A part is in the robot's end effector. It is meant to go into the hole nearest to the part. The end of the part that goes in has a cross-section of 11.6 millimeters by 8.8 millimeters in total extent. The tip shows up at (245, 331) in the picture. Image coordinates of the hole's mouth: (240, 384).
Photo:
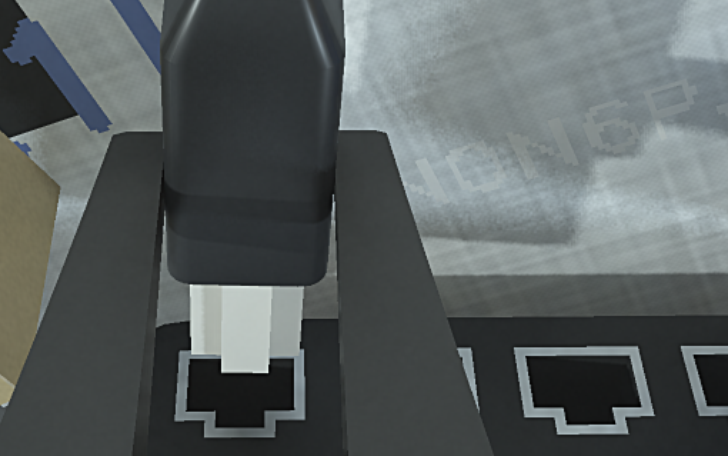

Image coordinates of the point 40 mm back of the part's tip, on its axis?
(252, 61)

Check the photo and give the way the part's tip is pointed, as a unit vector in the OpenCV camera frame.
[-0.04, 0.76, 0.65]

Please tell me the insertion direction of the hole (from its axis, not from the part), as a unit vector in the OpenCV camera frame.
[0.00, 0.77, 0.64]

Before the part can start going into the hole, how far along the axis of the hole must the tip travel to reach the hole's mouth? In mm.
9 mm

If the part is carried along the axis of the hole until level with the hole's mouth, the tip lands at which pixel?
(247, 380)

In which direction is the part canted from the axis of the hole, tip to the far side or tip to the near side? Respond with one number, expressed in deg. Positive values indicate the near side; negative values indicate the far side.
-1

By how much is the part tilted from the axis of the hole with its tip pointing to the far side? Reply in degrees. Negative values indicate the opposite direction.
1

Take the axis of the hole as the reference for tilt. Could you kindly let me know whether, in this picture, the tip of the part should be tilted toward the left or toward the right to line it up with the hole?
The tip should be tilted toward the right.

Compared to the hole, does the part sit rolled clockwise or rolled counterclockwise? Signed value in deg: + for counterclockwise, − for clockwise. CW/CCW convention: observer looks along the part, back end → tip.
0
